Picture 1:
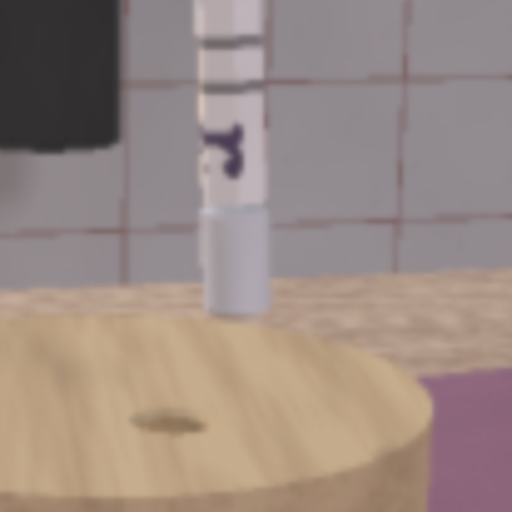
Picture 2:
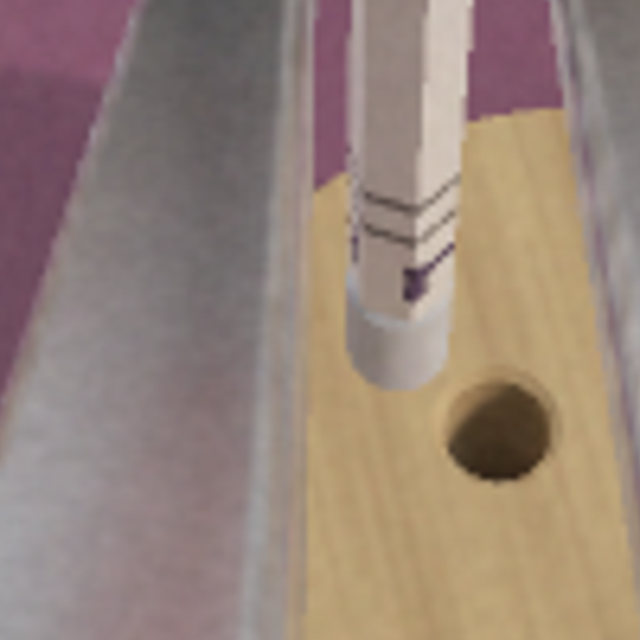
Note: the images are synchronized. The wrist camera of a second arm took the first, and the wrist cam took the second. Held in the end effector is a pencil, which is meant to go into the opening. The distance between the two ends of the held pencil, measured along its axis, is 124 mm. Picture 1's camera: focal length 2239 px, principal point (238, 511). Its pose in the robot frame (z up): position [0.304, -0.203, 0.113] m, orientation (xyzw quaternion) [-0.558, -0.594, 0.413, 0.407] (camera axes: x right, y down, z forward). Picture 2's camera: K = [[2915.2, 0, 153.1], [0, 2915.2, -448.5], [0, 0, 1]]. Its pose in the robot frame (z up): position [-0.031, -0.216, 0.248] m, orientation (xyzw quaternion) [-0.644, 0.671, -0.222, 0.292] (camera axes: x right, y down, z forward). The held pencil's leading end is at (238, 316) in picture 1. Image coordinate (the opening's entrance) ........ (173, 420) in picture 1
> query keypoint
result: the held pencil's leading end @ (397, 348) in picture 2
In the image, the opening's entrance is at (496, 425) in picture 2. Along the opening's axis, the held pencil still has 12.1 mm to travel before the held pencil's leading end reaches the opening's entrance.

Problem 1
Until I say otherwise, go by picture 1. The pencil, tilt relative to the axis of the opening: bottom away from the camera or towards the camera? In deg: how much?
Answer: 4 degrees towards
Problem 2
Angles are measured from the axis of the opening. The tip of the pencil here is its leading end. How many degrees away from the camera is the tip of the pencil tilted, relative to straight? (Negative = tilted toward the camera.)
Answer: -4°
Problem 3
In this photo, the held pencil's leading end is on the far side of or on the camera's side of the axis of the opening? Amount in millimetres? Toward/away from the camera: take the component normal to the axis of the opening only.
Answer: 0.7 mm to the camera's side
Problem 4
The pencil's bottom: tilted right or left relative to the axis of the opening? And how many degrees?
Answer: 3 degrees right
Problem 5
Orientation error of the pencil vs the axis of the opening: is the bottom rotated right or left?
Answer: Right
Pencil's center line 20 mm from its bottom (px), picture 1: (232, 128)
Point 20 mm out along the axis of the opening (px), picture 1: (176, 241)
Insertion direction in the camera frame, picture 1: [-0.02, 0.94, 0.33]
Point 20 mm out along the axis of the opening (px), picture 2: (490, 294)
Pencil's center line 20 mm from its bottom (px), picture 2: (401, 224)
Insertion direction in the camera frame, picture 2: [0.11, 0.68, 0.73]
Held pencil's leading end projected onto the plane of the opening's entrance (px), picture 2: (404, 425)
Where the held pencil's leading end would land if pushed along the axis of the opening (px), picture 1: (235, 423)
